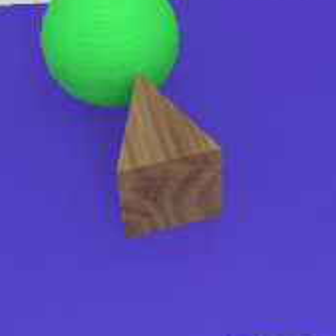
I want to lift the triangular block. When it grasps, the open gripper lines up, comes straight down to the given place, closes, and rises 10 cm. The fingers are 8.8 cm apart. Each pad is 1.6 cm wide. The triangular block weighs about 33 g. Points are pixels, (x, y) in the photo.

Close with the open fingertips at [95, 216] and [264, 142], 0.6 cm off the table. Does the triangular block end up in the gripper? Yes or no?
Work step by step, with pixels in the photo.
Way in: clear.
The fingers overlap it by 3.9 cm from their tips.
Width at the pads: 3.2 cm
Once gripped, the pads press on it about 20° from head-on.
Weight: about 33 g
Center of mass: [160, 163], 0.3 cm horizontally from the middle of where it's gripped
The pads can hold that.
Answer: Yes
